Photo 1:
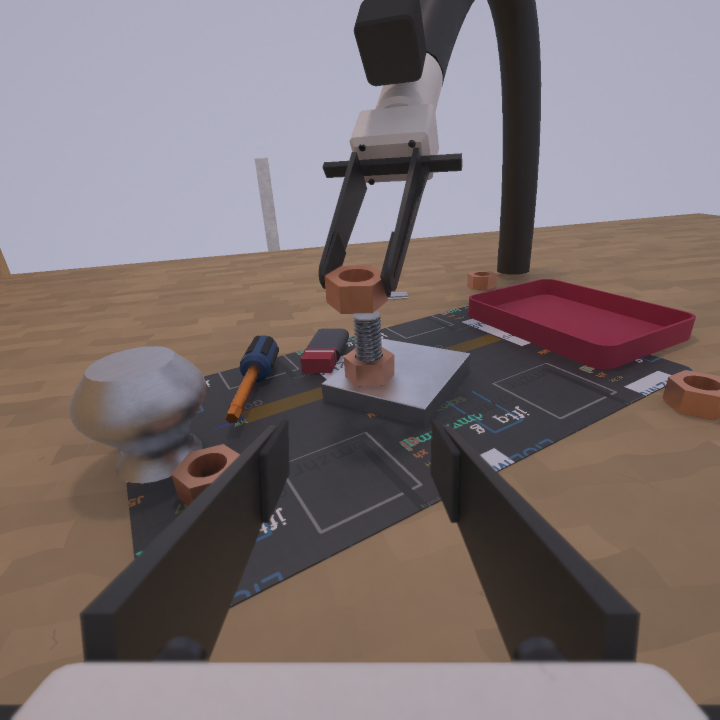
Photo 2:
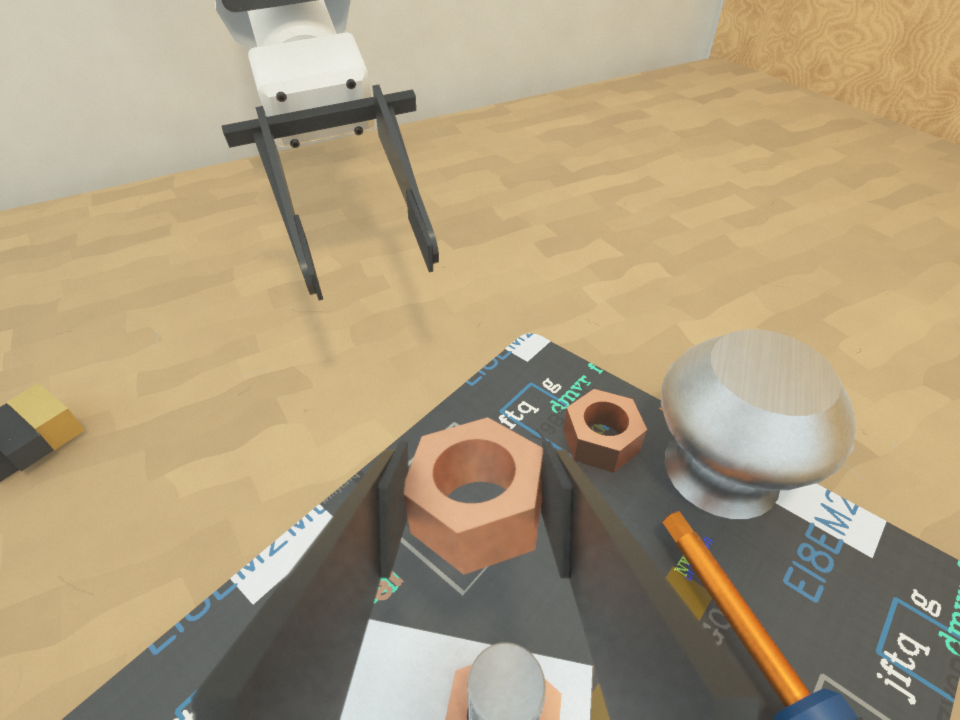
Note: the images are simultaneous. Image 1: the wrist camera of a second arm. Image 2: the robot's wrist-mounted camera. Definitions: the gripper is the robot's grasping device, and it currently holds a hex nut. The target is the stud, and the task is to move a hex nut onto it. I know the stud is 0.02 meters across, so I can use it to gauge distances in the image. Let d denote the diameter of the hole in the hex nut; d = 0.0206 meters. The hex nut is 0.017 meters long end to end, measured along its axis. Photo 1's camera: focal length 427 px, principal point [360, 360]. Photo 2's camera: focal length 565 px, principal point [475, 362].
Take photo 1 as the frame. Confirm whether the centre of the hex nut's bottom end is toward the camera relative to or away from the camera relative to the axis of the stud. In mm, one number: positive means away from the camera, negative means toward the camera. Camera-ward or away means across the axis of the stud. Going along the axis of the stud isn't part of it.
-35

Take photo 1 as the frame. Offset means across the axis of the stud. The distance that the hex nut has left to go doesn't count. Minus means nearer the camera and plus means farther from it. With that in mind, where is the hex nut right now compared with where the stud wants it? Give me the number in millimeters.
-35 mm

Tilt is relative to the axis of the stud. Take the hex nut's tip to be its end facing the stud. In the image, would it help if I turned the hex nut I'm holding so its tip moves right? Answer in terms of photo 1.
Yes

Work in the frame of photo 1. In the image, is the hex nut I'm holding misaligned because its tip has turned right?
No

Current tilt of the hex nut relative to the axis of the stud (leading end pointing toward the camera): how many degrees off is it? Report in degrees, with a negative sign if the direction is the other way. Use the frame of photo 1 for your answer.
-7

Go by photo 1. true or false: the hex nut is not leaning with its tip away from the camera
false

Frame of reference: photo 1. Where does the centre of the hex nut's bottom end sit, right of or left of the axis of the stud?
left
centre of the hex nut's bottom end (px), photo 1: [357, 302]
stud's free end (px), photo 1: [366, 314]
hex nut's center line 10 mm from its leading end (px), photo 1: [356, 286]
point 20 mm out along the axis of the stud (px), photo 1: [365, 286]
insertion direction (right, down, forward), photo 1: [0.06, 0.90, 0.43]
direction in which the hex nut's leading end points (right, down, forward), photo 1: [0.03, 0.84, 0.54]
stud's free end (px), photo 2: [506, 682]
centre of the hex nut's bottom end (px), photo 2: [478, 512]
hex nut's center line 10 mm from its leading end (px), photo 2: [476, 487]
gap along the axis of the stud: 21 mm
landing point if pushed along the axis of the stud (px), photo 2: [478, 549]
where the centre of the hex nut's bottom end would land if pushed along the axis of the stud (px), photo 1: [359, 333]

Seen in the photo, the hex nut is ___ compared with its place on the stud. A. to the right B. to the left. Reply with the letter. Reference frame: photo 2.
B

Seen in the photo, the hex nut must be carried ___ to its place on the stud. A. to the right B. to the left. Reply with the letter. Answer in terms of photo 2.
A

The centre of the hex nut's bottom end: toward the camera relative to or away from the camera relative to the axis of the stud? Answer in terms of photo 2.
away
